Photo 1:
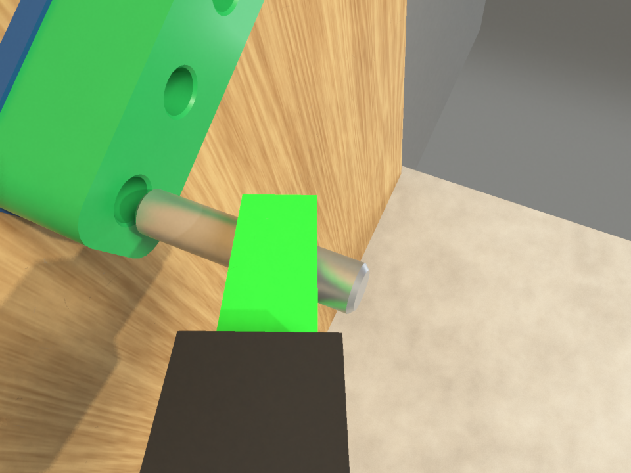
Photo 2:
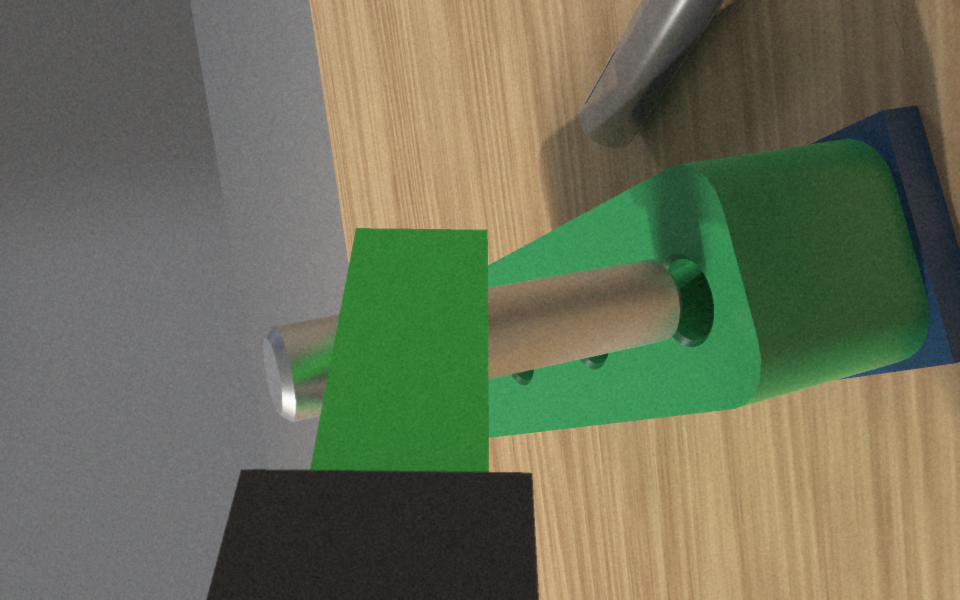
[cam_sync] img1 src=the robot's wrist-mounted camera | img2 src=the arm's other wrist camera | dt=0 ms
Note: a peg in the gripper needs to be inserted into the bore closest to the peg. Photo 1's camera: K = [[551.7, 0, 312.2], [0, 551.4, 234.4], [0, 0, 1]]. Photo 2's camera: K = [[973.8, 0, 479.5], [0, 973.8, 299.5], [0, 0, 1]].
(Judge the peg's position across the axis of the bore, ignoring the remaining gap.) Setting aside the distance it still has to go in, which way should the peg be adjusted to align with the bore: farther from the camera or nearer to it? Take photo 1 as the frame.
Nearer
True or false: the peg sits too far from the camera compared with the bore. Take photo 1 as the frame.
True
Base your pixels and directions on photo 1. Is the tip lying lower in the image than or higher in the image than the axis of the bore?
Lower
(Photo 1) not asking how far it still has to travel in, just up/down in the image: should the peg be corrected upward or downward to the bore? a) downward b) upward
b
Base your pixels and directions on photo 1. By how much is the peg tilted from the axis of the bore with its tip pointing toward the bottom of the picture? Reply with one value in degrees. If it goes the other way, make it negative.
2
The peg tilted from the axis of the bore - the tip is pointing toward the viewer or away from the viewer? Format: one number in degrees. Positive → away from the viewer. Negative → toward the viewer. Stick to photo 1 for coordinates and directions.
-1
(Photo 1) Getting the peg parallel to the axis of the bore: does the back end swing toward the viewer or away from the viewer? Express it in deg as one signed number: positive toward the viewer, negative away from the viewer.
1
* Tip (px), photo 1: (147, 210)
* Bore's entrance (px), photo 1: (133, 201)
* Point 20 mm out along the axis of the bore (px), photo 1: (192, 225)
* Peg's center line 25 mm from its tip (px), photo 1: (224, 239)
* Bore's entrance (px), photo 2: (683, 300)
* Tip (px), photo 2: (662, 298)
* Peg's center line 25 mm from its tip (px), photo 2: (527, 325)
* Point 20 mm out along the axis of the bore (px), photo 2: (581, 323)
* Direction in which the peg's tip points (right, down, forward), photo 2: [0.91, -0.17, 0.38]
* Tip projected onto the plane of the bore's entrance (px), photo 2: (684, 293)
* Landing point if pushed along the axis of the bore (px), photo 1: (134, 204)
